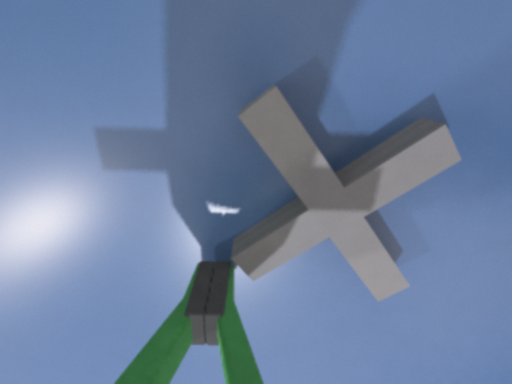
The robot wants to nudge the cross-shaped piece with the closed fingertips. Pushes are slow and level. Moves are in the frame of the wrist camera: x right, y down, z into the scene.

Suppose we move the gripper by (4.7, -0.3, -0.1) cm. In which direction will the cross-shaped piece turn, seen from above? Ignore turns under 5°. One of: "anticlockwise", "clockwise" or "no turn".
anticlockwise

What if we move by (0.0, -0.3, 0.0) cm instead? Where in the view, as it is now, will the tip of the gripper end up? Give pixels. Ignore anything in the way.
(216, 269)
